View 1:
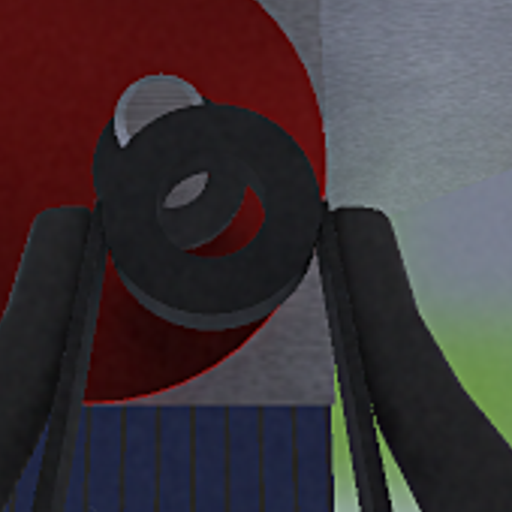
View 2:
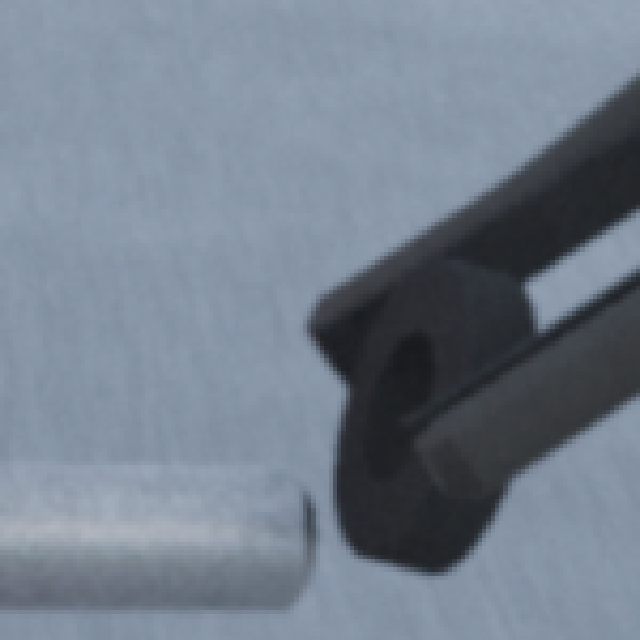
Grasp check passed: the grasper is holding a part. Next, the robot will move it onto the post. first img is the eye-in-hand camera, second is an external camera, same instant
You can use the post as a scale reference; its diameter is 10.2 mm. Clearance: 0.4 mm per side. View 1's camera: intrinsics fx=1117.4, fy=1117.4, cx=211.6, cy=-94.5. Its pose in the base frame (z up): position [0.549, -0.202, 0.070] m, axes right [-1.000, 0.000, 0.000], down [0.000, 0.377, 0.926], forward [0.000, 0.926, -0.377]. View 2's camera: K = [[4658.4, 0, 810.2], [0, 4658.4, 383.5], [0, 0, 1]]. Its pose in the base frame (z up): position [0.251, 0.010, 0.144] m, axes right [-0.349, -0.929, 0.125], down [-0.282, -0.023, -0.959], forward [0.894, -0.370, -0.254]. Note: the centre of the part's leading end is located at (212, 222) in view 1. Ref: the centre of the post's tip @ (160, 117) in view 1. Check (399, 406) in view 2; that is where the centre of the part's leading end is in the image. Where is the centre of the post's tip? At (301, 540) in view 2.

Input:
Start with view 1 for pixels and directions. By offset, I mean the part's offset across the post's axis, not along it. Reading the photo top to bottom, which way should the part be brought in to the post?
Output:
Toward the top

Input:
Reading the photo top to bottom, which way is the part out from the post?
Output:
Toward the bottom

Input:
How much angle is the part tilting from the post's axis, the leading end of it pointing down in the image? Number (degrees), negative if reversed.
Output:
14

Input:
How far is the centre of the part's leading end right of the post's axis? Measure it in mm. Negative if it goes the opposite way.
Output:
5.8

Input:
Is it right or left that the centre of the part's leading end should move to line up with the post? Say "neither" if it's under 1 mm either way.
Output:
Left
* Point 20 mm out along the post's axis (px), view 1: (150, 74)
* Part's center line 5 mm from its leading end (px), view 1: (211, 203)
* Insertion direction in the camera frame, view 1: [0.00, 0.38, 0.93]
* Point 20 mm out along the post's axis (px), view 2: (569, 543)
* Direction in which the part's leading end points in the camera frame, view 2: [-0.86, -0.25, -0.44]
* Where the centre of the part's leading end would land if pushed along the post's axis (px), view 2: (339, 405)
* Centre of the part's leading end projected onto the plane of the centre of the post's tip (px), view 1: (212, 227)
